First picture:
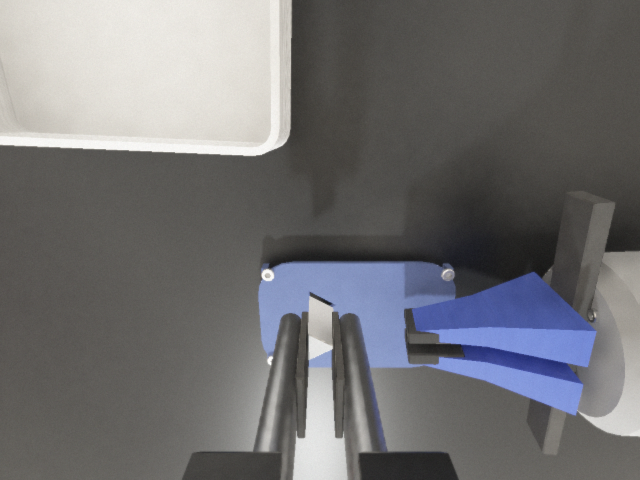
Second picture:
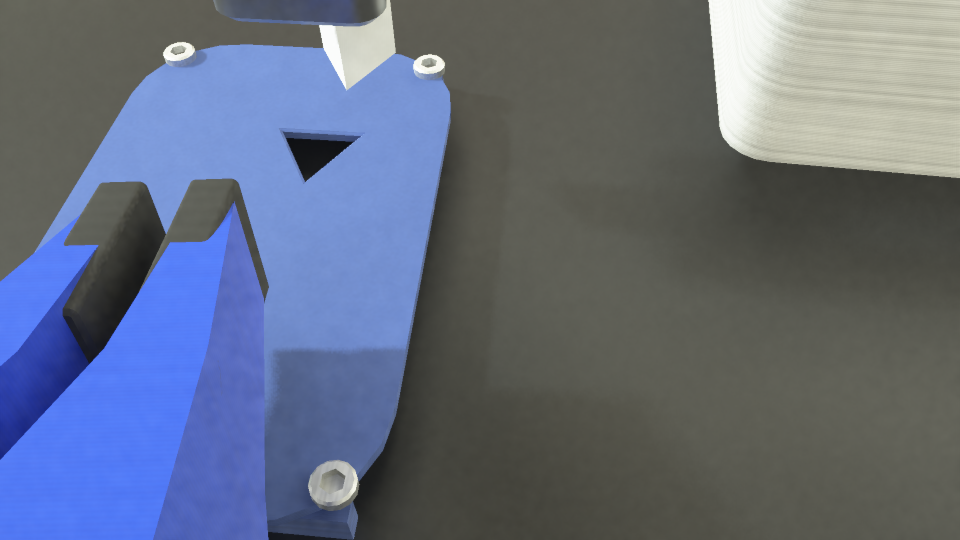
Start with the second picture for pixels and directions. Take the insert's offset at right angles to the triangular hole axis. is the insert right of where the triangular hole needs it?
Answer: yes

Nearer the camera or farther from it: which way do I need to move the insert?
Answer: Farther from it.

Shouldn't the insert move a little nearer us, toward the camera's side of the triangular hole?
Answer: No

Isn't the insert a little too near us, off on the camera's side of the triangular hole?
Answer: Yes
